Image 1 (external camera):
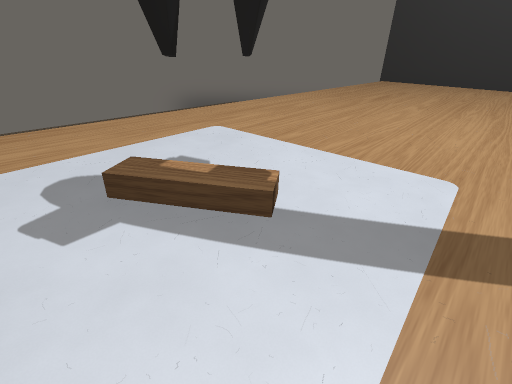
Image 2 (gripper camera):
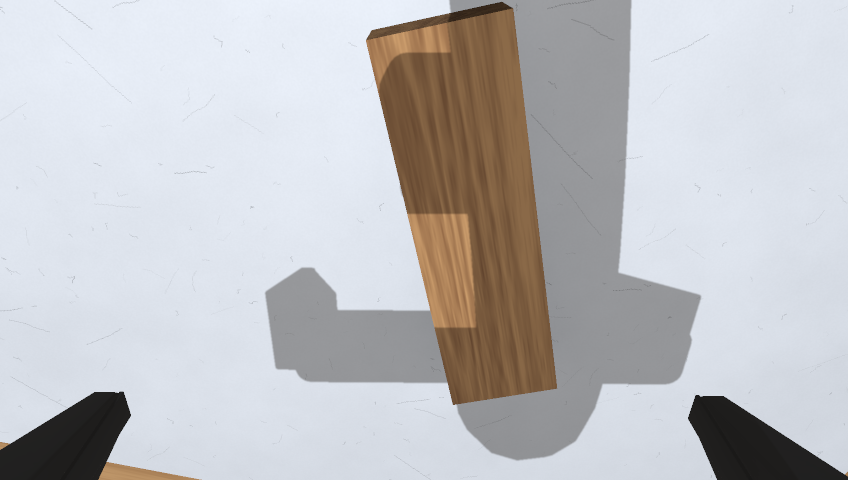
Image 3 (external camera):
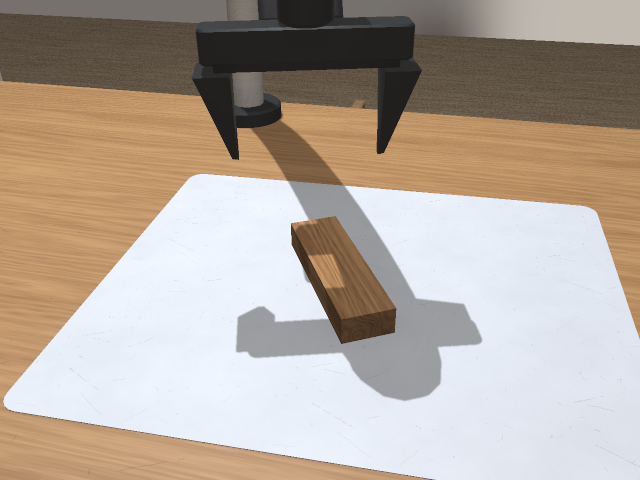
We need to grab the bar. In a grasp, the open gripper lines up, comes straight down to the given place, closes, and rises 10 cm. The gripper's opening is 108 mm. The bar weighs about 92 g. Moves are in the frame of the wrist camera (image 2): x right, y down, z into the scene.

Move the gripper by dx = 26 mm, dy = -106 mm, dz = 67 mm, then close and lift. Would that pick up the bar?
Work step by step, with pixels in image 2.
Open fingertips: (325, 1) and (667, 7)
Their height above the table: 7 mm
Way in: clear.
The fingers overlap it by 17 mm from their tips.
They meet a corner or a slope.
That's too steep for friction to hold.
Answer: No

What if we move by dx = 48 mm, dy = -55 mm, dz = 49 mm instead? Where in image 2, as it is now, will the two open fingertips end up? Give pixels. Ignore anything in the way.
(395, 154) and (777, 159)

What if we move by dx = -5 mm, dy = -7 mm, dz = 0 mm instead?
(99, 367) and (663, 371)

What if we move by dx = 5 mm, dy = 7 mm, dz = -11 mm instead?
(120, 465) and (748, 467)

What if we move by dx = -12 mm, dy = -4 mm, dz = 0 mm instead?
(66, 383) and (630, 387)
